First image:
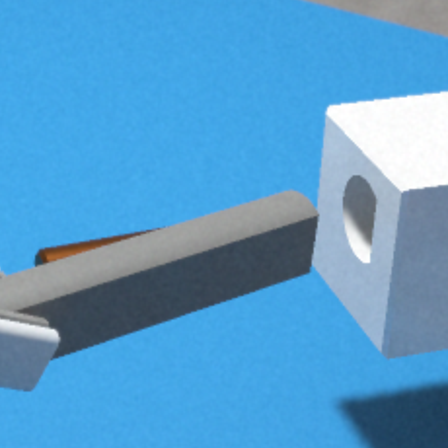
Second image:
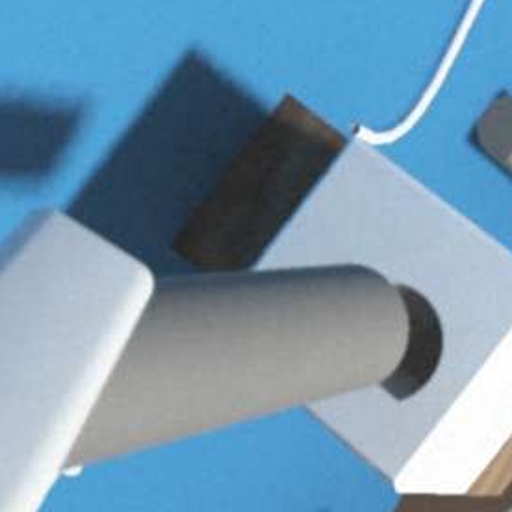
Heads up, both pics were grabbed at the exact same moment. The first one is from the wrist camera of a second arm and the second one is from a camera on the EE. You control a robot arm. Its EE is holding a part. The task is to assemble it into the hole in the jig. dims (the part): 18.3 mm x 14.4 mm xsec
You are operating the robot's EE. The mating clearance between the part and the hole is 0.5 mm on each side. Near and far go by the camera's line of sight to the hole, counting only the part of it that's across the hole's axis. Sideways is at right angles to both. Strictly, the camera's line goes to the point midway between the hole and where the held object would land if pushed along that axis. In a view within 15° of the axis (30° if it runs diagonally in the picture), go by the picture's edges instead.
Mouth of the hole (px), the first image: (361, 218)
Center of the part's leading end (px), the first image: (299, 231)
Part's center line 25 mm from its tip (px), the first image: (202, 262)
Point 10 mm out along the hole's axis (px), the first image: (318, 224)
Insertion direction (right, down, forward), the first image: [0.96, -0.12, 0.25]
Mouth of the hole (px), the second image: (383, 342)
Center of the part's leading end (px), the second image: (350, 326)
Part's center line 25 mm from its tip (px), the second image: (262, 341)
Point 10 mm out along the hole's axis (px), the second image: (364, 334)
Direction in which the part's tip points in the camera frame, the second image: [0.41, -0.04, 0.91]
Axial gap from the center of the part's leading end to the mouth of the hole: 14.4 mm
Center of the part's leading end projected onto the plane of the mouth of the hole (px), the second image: (378, 338)
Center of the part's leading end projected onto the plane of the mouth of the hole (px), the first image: (361, 223)
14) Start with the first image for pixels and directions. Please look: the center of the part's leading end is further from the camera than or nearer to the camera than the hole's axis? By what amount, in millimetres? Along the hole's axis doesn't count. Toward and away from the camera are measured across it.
0.5 mm further
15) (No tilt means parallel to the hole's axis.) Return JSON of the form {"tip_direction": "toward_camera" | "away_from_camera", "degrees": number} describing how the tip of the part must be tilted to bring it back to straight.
{"tip_direction": "toward_camera", "degrees": 12}
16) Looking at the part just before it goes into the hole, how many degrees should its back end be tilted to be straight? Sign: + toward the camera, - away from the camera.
-12°
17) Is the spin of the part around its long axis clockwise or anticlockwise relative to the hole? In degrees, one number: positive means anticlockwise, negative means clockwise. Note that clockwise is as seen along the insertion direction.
-4
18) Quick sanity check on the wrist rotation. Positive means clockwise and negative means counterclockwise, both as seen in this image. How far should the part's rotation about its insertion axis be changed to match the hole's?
-4°
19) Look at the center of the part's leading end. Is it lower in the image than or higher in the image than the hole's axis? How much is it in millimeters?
0.9 mm lower
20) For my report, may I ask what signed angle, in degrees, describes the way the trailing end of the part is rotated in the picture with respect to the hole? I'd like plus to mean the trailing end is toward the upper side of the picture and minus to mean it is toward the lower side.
-8°
